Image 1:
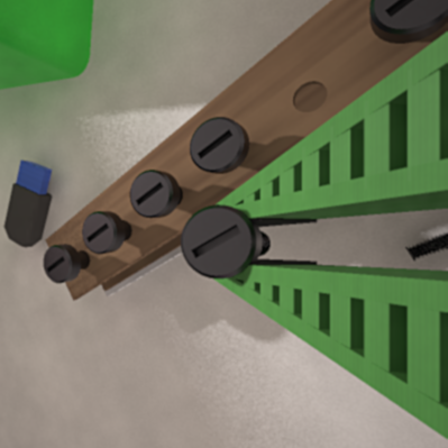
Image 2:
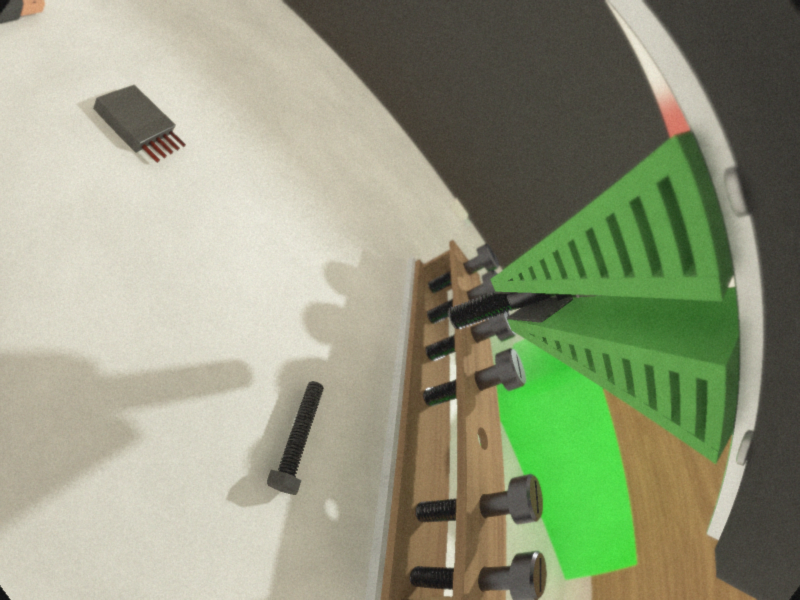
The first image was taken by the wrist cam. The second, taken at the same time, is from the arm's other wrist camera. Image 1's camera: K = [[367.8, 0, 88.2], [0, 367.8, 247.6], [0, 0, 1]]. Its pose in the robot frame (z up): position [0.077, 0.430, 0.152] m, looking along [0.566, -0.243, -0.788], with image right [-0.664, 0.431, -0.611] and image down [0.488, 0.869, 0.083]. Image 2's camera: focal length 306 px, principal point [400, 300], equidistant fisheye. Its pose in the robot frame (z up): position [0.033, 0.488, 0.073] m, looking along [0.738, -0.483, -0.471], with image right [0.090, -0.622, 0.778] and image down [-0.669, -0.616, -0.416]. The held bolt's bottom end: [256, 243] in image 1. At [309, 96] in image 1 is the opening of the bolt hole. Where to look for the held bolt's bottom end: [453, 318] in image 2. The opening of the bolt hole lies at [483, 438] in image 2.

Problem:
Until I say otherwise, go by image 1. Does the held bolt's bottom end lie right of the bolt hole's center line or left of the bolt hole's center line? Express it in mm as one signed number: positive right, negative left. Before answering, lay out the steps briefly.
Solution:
Leading end at [256, 243], bolt hole at [309, 96]
Gap along the axis ≈ 6.0 mm
Pushed straight in, it lands at [261, 242]
Its miss has a component of 40.2 px left
Scale that way ≈ 3.84 px/mm
Offset = 40.2 / 3.84 = 10.5 mm
Answer: -10.5
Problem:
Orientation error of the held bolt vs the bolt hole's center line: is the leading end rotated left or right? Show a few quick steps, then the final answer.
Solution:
Leading end at [256, 243]
30 mm back along its center line: [229, 242]
If it were straight, that would be at [223, 253]
The difference has a component of 5.2 px right
At about 4.5 px/mm, that's 5.2 / 4.5 = 1.2 mm
Its back end leans asin(1.2 / 30) = 2° that way, so its leading end points left
Answer: Left
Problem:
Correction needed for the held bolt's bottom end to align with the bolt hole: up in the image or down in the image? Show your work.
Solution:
Leading end at [256, 243], bolt hole at [309, 96]
Gap along the axis ≈ 6.0 mm
Pushed straight in, it lands at [261, 242]
Its miss has a component of 143.2 px down in the image
Scale that way ≈ 3.5 px/mm
Offset = 143.2 / 3.5 = 40.9 mm
Answer: Up
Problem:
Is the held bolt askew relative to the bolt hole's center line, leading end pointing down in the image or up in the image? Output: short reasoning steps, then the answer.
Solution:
Leading end at [256, 243]
30 mm back along its center line: [229, 242]
If it were straight, that would be at [223, 253]
The difference has a component of 11.3 px up in the image
At about 4.39 px/mm, that's 11.3 / 4.39 = 2.6 mm
Its back end leans asin(2.6 / 30) = 5° that way, so its leading end points down in the image
Answer: Down
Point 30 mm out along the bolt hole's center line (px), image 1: [290, 62]
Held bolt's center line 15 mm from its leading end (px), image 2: [495, 303]
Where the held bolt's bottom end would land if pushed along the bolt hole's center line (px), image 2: [438, 325]
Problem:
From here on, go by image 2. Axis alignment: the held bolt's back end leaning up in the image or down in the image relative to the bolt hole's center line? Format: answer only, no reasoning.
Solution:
Down
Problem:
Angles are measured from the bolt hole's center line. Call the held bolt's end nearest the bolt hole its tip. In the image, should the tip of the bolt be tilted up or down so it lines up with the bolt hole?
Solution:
down
